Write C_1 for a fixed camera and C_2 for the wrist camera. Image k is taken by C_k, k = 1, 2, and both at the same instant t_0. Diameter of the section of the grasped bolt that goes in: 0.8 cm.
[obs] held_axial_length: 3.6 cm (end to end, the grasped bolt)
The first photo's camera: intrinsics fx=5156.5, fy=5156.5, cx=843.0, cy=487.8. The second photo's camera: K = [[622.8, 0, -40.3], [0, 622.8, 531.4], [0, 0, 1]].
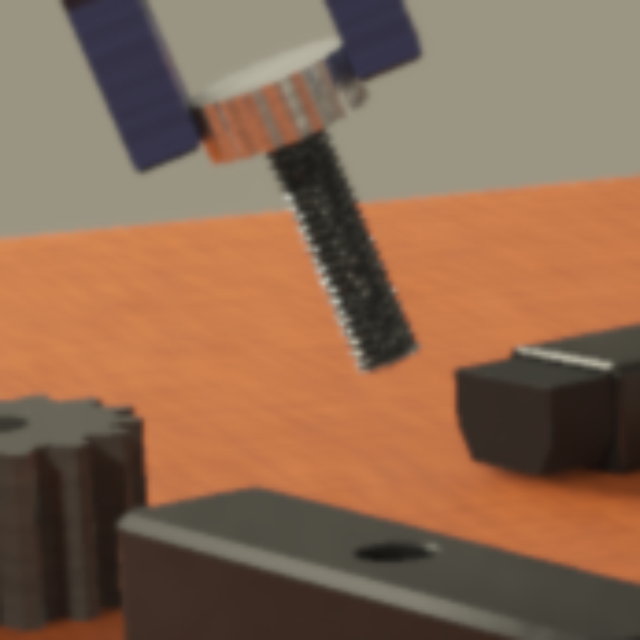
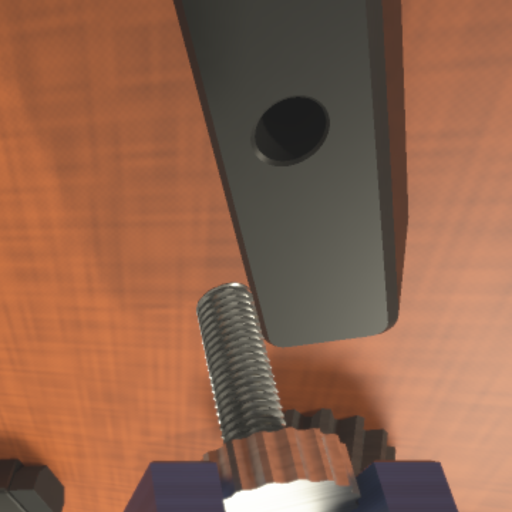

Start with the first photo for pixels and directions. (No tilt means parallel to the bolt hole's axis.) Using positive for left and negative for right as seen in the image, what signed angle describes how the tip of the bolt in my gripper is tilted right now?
-20°
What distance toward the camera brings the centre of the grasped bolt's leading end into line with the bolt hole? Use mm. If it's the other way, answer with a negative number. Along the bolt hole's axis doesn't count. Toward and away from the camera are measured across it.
13.6
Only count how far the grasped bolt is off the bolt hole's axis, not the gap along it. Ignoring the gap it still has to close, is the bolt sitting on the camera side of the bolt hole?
No
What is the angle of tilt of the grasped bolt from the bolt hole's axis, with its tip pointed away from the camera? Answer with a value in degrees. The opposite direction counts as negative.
1
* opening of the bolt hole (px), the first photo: x=396, y=551
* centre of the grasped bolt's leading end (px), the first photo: x=390, y=360
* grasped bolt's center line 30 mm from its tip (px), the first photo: x=285, y=117
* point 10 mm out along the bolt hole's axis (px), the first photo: x=392, y=463
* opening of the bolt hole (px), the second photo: x=289, y=132
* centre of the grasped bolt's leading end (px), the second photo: x=223, y=301
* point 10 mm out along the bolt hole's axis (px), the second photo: x=278, y=179
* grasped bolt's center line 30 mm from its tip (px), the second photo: x=263, y=477
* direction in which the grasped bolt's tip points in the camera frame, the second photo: [0.00, -0.91, 0.41]
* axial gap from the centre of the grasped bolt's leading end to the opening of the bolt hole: 19.0 mm
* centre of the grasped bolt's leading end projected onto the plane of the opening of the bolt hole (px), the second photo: x=244, y=214
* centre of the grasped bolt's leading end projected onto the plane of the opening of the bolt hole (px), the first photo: x=398, y=525
